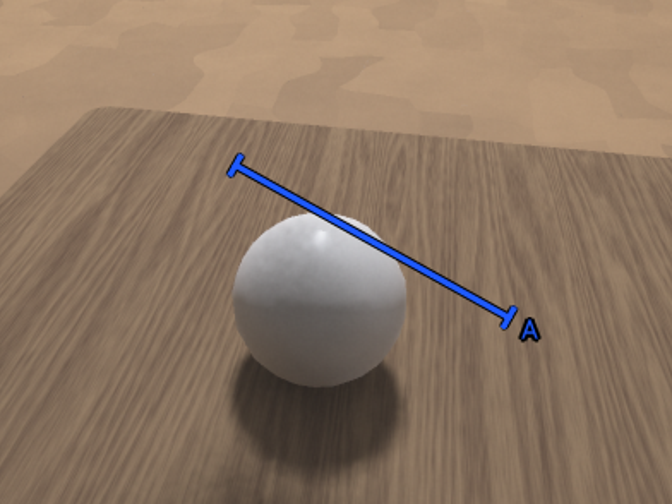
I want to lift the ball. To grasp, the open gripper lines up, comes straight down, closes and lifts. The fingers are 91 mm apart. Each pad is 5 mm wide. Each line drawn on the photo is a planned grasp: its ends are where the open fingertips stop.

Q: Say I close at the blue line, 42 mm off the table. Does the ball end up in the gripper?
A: No
